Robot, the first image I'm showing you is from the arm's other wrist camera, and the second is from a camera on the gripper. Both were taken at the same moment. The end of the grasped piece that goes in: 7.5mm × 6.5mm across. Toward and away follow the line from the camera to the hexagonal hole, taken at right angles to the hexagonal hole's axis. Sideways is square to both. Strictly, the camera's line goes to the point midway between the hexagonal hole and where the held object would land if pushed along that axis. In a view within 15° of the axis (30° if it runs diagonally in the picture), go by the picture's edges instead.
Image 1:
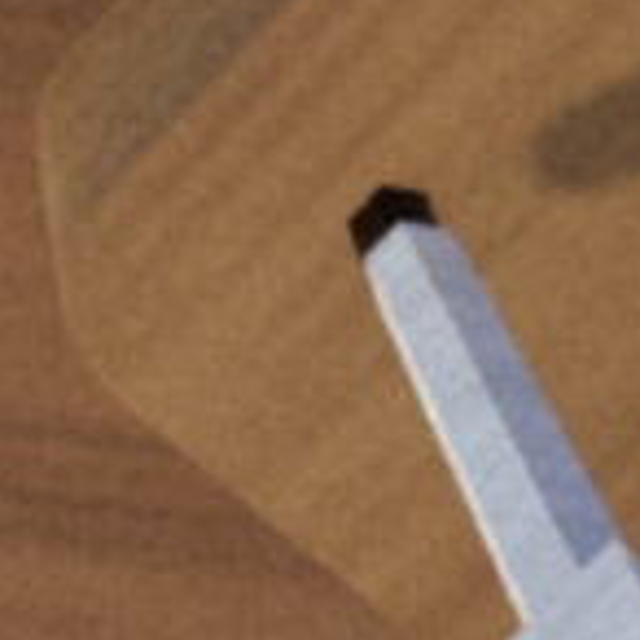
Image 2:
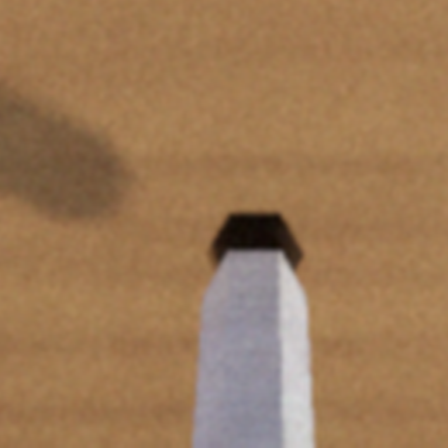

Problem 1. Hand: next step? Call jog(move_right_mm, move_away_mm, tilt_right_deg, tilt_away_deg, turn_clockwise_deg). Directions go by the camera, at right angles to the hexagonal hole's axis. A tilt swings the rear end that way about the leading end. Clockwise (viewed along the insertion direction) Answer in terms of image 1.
jog(0.0, 0.1, 0, 0, 0)
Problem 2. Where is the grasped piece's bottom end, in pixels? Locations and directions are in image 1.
[414, 266]
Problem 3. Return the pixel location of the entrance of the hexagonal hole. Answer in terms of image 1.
[396, 229]
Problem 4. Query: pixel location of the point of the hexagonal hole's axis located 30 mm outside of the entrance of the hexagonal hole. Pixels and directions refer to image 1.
[472, 387]
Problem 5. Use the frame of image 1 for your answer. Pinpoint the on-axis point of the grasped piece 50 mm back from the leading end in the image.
[571, 578]
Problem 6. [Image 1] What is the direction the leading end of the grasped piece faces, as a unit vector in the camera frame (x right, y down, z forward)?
[-0.01, -0.31, 0.95]
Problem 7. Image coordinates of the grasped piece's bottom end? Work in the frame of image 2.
[254, 294]
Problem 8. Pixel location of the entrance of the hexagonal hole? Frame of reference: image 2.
[254, 254]
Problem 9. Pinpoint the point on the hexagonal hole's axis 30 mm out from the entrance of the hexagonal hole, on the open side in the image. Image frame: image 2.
[256, 424]
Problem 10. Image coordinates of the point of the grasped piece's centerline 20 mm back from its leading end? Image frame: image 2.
[253, 411]
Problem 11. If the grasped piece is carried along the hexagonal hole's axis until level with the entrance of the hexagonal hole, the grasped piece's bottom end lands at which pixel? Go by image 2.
[253, 255]
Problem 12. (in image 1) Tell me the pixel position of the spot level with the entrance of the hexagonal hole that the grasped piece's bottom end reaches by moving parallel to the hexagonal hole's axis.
[396, 228]
